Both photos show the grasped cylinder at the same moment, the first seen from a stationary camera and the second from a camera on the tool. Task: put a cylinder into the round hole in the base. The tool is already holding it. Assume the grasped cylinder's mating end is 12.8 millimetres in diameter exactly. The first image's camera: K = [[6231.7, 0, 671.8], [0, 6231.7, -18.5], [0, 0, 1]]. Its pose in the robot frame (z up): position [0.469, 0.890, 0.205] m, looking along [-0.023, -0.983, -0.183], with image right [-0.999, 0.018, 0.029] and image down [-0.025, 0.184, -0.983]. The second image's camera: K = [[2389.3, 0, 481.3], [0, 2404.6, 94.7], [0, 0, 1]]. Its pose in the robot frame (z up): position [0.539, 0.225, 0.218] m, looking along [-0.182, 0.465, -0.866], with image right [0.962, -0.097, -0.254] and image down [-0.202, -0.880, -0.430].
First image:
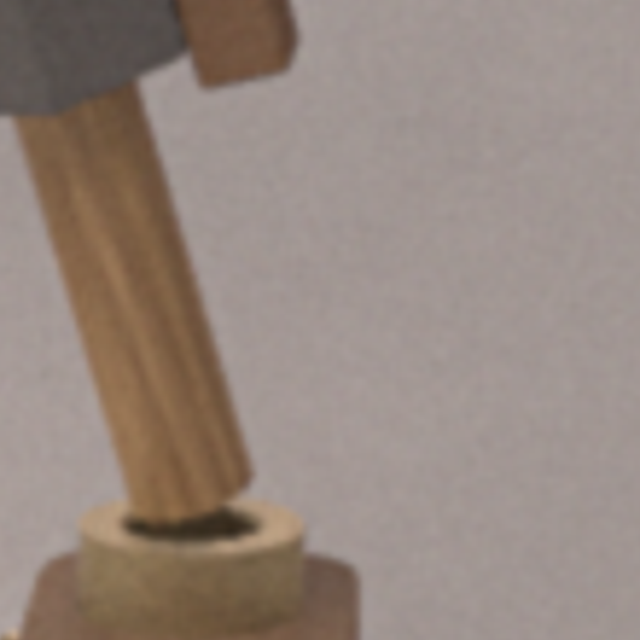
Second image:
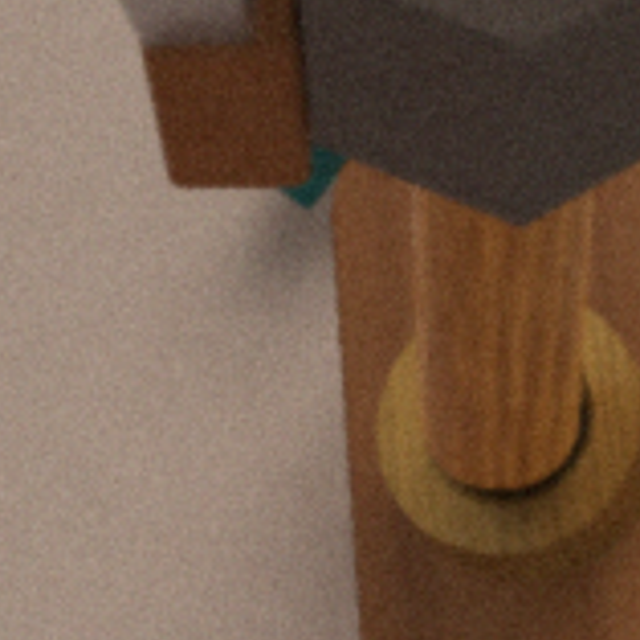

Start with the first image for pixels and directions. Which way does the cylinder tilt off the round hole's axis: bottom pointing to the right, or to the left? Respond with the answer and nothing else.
right

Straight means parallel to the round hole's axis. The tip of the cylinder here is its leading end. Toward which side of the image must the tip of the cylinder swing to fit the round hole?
Left

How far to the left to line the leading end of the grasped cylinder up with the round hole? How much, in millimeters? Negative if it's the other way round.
0

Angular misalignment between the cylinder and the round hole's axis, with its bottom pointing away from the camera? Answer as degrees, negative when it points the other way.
+9

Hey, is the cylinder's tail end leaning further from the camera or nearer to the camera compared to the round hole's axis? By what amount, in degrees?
nearer, 9°
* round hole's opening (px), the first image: [191, 523]
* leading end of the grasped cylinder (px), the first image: [192, 489]
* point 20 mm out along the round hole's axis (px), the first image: [194, 327]
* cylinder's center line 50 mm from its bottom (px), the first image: [55, 33]
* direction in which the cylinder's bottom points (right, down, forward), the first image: [0.24, 0.91, 0.35]
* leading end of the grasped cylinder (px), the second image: [498, 417]
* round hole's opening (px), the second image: [507, 418]
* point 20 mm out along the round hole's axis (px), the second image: [441, 333]
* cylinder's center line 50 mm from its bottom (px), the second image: [504, 17]
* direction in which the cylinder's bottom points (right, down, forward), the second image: [0.00, 0.61, 0.79]
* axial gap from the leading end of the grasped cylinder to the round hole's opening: 3 mm
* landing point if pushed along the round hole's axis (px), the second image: [508, 430]
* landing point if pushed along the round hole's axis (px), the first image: [192, 520]

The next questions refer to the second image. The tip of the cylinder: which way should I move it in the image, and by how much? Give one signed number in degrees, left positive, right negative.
-15°

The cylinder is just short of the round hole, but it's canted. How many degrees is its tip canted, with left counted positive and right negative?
+15°

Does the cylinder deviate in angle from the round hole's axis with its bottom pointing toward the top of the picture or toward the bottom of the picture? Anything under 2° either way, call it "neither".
down
